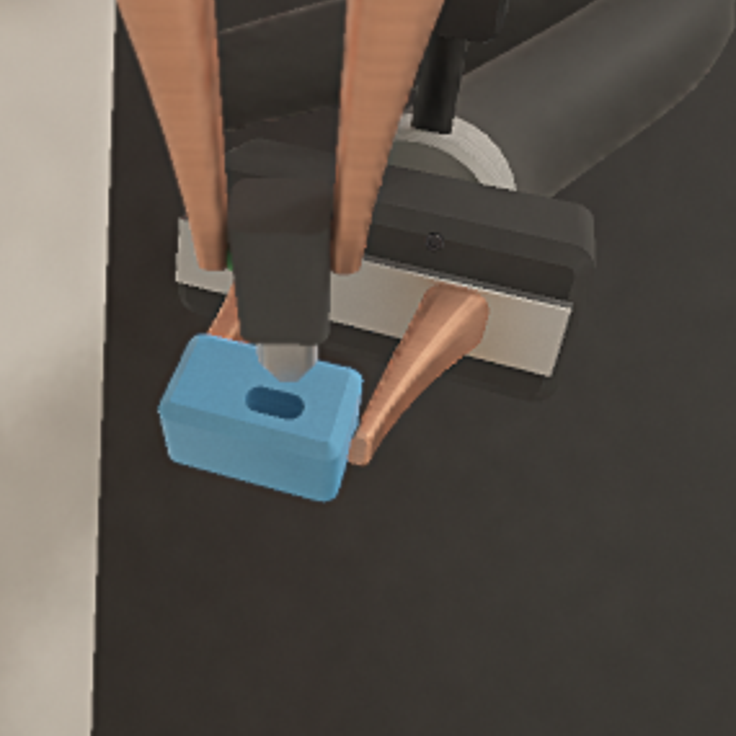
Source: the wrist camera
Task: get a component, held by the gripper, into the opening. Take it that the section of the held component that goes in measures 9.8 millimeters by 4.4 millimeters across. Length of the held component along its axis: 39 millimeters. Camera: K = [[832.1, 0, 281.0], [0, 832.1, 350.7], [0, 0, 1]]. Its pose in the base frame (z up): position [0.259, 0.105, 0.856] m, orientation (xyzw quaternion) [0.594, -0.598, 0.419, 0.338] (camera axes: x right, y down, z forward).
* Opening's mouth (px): x=274, y=402
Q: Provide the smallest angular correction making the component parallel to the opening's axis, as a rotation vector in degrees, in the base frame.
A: [1, -1, 0]
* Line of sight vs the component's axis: 36 degrees
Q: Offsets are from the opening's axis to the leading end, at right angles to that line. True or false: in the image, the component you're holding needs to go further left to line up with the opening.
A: True
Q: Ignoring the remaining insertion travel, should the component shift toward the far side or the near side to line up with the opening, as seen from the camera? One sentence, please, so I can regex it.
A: It should shift toward the far side.
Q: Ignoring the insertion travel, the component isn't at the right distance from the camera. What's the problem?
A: It's too close to the camera.
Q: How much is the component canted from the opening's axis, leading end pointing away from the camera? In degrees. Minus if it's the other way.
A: -1
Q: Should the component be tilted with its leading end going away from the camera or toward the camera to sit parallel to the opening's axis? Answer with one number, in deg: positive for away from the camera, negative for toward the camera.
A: 1
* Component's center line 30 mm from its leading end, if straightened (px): x=287, y=255
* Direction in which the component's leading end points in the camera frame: [0.04, 0.61, 0.79]
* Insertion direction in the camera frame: [0.01, 0.61, 0.79]
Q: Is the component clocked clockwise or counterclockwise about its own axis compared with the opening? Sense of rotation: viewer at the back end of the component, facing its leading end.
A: Counterclockwise
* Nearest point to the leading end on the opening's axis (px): x=273, y=366
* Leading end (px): x=288, y=378
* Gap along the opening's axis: 11.2 mm
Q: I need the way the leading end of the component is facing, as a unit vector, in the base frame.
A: [-0.54, -0.76, -0.36]
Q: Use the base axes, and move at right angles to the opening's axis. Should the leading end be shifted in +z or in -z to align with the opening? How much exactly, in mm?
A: -z, 2.8 mm
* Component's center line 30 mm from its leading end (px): x=282, y=254
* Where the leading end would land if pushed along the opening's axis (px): x=288, y=414
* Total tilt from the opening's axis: 2 degrees
